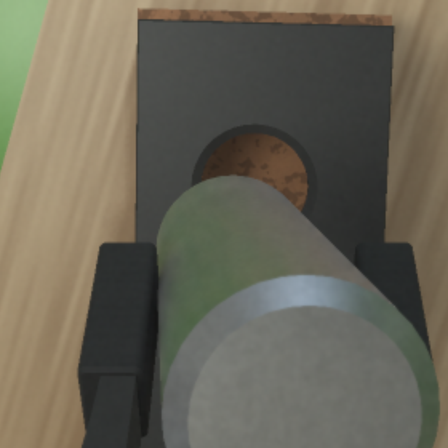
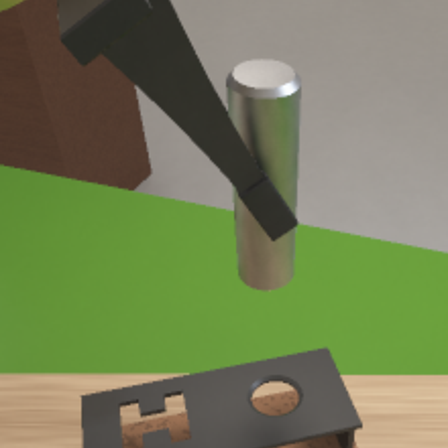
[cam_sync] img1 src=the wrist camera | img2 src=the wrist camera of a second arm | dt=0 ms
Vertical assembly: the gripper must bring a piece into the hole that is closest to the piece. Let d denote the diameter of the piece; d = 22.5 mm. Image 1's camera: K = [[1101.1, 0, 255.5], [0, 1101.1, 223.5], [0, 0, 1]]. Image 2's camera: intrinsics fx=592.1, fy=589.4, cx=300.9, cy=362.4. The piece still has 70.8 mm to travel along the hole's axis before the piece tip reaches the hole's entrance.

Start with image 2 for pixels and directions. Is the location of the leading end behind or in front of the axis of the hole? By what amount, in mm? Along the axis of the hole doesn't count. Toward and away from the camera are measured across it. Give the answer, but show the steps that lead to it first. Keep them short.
Leading end at (266, 274), hole at (275, 395)
Gap along the axis ≈ 70.8 mm
Pushed straight in, it lands at (271, 390)
Its miss has a component of 4.9 px away from the viewer
Scale that way ≈ 1.54 px/mm
Offset = 4.9 / 1.54 = 3.2 mm
So: 3.2 mm behind

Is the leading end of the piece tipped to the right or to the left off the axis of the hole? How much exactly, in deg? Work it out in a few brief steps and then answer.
Leading end at (266, 274)
50 mm back along its center line: (264, 164)
If it were straight, that would be at (260, 157)
The difference has a component of 4.1 px to the right
At about 2.95 px/mm, that's 4.1 / 2.95 = 1.4 mm
Its rear end leans asin(1.4 / 50) = 2° that way, so its leading end points to the left
So: 2° left

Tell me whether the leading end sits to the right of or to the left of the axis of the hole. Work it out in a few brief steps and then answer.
Leading end at (266, 274), hole at (275, 395)
Gap along the axis ≈ 70.8 mm
Pushed straight in, it lands at (271, 390)
Its miss has a component of 3.0 px to the left
Scale that way ≈ 2.06 px/mm
Offset = 3.0 / 2.06 = 1.5 mm
So: left

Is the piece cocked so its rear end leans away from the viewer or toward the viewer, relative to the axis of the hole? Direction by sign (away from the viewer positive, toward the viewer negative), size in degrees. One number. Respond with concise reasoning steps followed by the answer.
Leading end at (266, 274)
50 mm back along its center line: (264, 164)
If it were straight, that would be at (260, 157)
The difference has a component of 6.4 px toward the viewer
At about 1.41 px/mm, that's 6.4 / 1.41 = 4.5 mm
Its rear end leans asin(4.5 / 50) = 5° that way, so its leading end points away from the viewer
So: -5
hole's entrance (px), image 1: (254, 187)
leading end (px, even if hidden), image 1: (231, 248)
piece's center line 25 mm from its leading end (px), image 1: (245, 281)
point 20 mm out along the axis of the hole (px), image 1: (254, 199)
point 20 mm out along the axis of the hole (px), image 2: (273, 366)
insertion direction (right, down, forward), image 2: [0.00, 0.70, 0.72]
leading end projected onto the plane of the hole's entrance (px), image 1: (238, 190)
